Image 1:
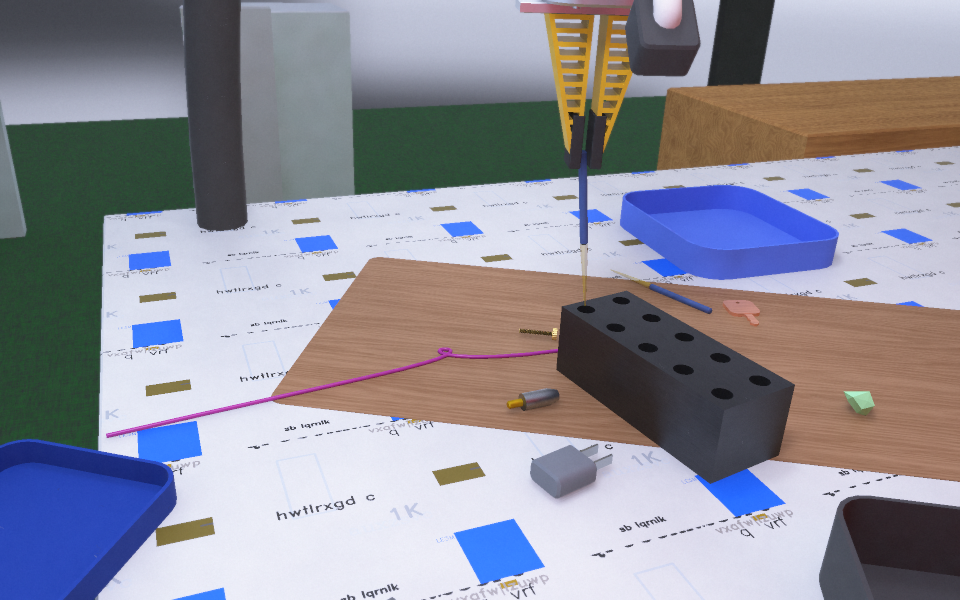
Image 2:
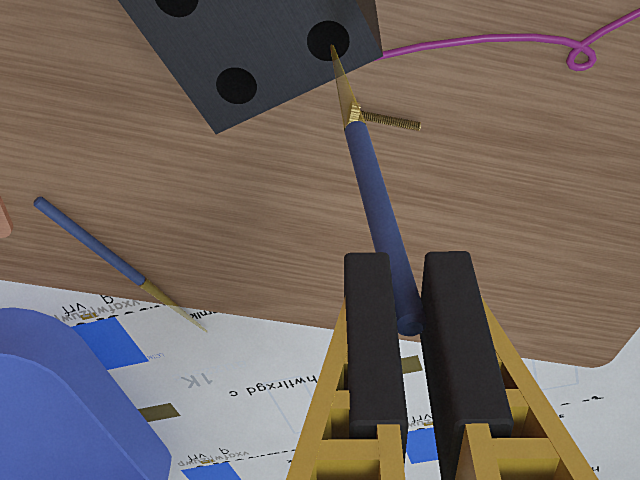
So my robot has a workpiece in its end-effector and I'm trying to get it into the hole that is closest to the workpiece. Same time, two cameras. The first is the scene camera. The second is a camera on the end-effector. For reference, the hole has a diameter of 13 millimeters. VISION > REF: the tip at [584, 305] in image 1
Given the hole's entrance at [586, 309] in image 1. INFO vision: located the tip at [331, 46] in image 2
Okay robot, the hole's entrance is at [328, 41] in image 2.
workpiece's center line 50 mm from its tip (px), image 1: [583, 241]
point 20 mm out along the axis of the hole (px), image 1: [588, 283]
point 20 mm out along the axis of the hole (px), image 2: [328, 72]
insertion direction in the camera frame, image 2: [0.00, -0.66, 0.75]
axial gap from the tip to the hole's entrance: 2.6 mm
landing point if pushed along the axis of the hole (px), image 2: [331, 42]
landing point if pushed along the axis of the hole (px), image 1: [584, 309]

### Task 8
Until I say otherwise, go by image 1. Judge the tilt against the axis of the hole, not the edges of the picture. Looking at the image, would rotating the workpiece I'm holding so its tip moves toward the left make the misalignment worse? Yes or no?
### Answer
No

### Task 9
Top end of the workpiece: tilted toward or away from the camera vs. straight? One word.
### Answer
toward

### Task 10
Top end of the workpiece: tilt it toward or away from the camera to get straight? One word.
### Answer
away

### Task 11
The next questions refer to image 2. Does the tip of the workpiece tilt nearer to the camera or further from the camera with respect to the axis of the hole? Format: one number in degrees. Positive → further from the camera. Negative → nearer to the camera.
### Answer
1.3
